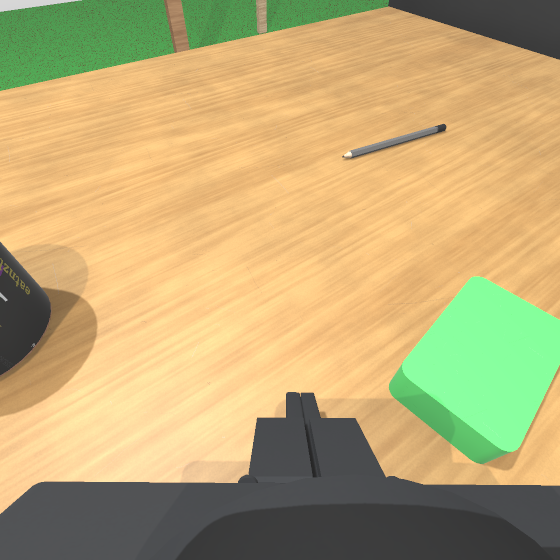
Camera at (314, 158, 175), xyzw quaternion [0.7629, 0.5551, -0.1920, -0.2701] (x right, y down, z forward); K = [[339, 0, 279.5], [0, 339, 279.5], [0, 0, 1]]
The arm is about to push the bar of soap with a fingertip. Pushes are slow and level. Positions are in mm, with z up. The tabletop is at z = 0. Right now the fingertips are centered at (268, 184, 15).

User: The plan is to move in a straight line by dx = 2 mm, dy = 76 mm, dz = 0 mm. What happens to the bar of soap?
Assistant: It slides along with almost no turn.

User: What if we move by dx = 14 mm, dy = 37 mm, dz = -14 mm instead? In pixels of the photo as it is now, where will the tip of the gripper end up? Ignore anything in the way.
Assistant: (379, 420)

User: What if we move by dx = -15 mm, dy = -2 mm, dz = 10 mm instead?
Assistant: (286, 371)

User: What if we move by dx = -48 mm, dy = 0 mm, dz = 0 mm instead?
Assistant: (269, 323)

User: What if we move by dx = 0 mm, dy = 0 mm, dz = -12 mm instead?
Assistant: (299, 416)
